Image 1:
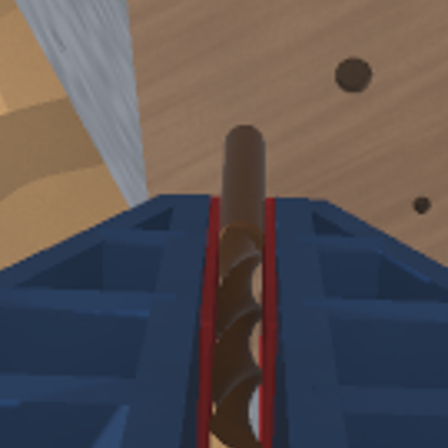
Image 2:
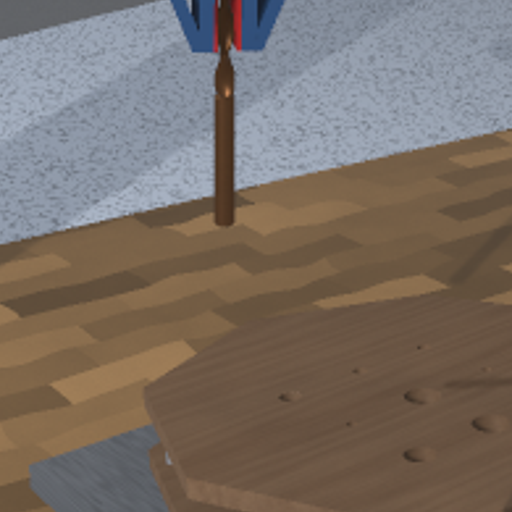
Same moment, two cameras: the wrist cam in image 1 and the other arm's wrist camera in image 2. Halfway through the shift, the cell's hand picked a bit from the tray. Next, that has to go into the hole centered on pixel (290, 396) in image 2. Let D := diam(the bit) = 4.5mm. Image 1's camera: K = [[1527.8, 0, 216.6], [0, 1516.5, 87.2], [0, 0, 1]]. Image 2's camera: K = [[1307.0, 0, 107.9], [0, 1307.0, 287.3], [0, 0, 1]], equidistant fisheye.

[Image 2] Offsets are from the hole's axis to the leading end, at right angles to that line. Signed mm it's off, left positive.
12.2 mm

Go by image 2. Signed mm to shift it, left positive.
-12.2 mm

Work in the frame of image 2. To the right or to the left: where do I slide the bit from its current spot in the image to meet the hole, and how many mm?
To the right, 12.2 mm

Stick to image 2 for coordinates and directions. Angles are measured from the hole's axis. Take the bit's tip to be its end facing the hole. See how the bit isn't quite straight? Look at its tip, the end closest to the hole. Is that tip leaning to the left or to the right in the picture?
Left

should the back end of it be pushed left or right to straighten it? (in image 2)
left

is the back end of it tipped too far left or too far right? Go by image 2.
right

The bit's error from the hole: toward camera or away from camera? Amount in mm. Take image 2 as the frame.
Toward camera, 1.5 mm.

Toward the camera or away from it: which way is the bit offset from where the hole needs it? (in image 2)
Toward

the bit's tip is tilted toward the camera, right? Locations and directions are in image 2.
no

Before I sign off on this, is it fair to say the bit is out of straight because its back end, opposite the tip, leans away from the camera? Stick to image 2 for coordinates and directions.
No

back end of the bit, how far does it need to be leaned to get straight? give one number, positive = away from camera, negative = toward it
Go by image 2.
+5.4°
